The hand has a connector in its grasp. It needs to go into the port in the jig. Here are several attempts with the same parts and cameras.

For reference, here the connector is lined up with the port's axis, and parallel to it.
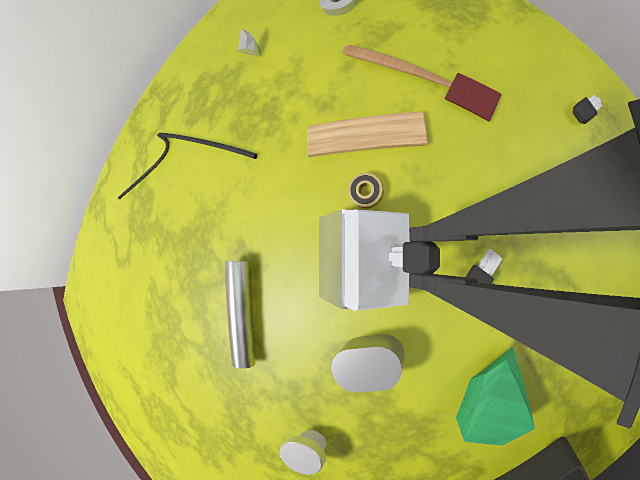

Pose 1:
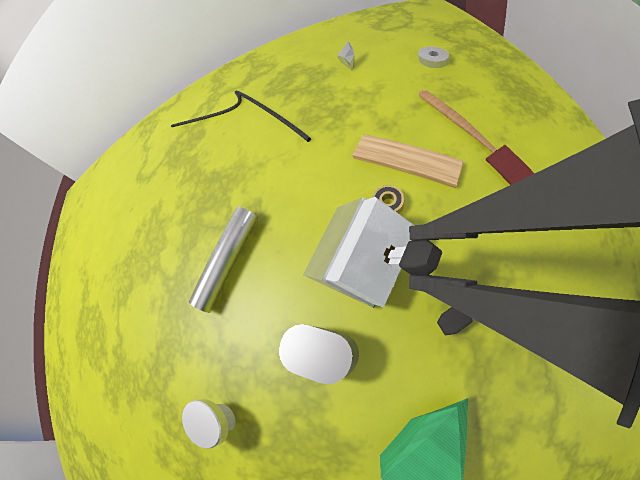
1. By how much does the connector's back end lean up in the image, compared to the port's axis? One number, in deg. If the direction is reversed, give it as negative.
2

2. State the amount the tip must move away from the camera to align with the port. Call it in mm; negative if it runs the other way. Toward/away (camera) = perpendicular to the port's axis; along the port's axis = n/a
1

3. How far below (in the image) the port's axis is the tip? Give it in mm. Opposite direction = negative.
2
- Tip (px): (395, 258)
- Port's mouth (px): (391, 255)
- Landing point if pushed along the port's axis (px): (389, 257)
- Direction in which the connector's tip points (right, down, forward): [-0.32, 0.04, 0.95]
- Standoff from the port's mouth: 6 mm

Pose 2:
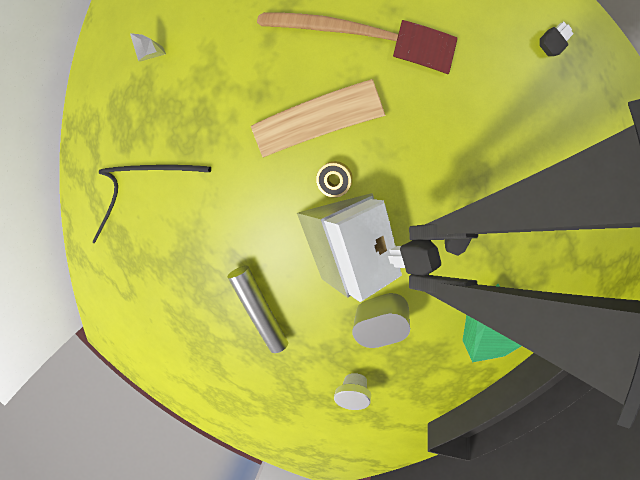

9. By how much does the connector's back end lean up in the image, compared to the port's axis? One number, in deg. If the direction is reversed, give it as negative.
10

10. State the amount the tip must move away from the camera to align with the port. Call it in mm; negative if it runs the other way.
2

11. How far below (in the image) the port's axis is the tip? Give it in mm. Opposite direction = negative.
4
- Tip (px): (395, 256)
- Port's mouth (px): (381, 245)
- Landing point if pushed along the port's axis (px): (378, 250)
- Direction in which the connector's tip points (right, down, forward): [-0.32, 0.00, 0.95]
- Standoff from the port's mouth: 19 mm

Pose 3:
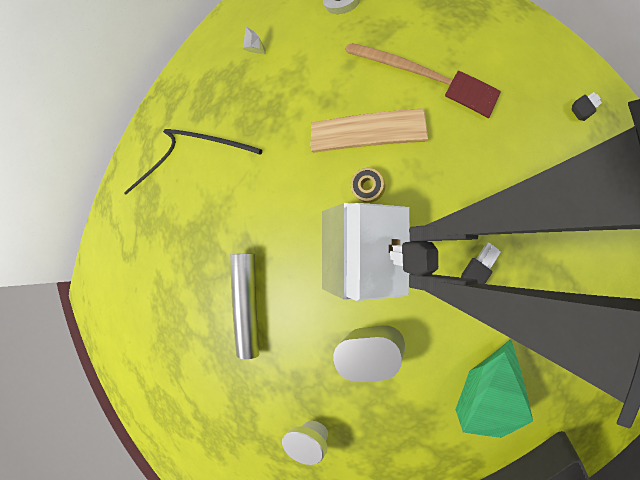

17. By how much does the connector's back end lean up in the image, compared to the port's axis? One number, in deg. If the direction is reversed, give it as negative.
-3

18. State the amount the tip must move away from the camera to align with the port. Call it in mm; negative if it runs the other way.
2

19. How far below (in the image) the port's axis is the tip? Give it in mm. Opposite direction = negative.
4
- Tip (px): (397, 254)
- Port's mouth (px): (396, 248)
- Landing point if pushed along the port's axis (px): (393, 254)
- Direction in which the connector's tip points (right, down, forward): [-0.25, -0.06, 0.97]
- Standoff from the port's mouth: 4 mm

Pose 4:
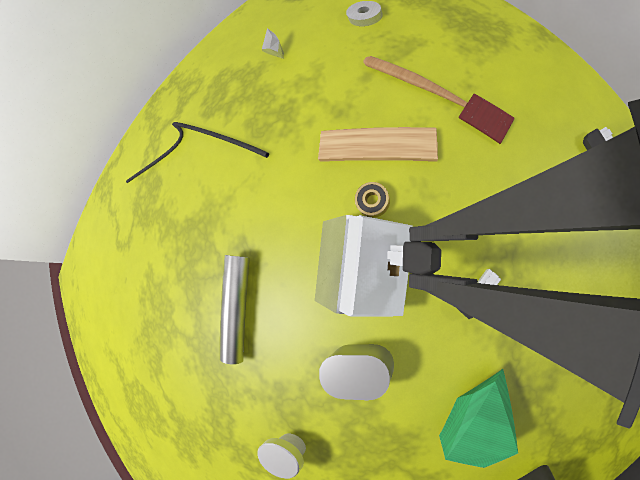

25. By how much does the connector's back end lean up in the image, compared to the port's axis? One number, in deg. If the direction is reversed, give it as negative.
-3

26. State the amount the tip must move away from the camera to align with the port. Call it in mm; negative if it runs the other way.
2

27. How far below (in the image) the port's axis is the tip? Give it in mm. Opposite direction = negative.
-7
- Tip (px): (394, 254)
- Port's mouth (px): (395, 266)
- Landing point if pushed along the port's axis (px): (393, 254)
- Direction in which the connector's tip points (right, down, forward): [-0.38, -0.05, 0.93]
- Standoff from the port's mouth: 1 mm

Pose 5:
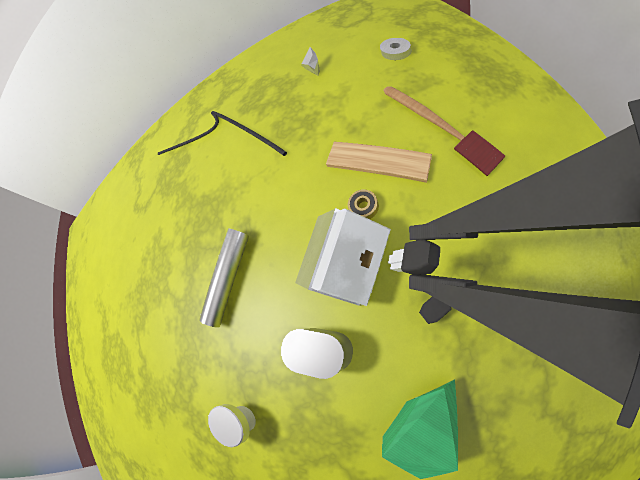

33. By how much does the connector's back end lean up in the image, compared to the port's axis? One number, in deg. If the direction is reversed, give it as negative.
7

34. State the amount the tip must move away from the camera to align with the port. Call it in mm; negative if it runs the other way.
-5

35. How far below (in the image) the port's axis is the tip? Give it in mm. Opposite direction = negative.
1
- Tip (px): (395, 261)
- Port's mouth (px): (367, 259)
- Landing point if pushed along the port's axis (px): (373, 260)
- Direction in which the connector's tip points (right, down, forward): [-0.31, 0.14, 0.94]
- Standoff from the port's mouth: 29 mm

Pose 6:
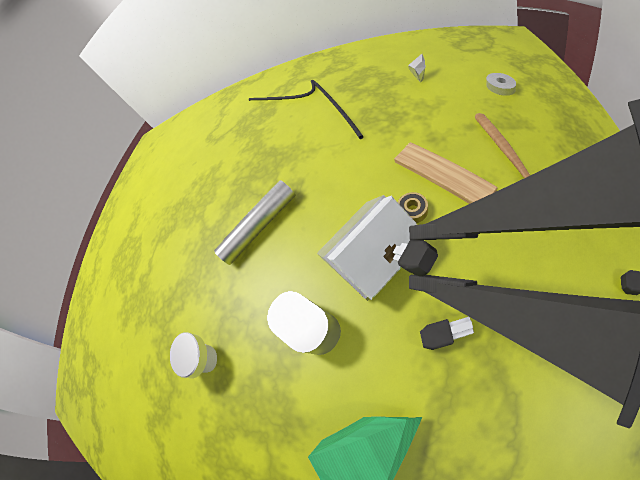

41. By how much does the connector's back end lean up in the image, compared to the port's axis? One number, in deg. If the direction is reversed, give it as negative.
-2

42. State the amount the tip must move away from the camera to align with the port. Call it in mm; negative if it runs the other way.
-1

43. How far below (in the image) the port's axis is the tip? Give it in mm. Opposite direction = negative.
-1
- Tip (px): (401, 253)
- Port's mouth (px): (392, 253)
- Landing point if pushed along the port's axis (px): (394, 252)
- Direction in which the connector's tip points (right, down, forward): [-0.10, -0.08, 0.99]
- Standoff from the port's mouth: 12 mm

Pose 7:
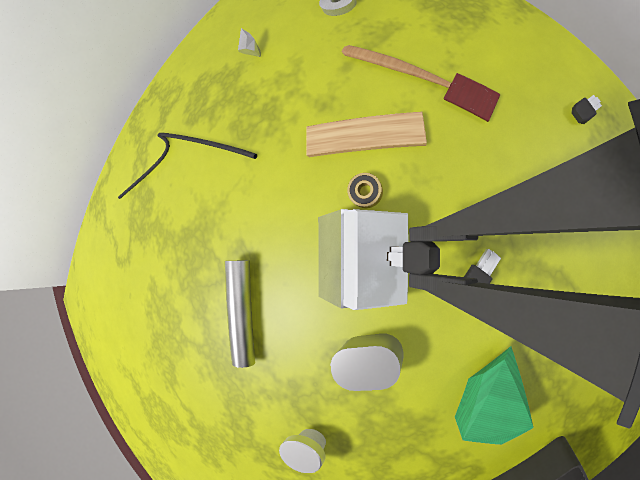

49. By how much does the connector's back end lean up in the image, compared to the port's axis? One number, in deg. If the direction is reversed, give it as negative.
0

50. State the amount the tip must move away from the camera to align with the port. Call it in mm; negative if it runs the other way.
0

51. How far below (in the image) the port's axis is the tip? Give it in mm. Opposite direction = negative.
0
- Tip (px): (395, 256)
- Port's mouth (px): (394, 256)
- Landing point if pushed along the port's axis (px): (394, 256)
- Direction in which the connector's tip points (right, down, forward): [-0.32, 0.00, 0.95]
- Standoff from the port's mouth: 1 mm
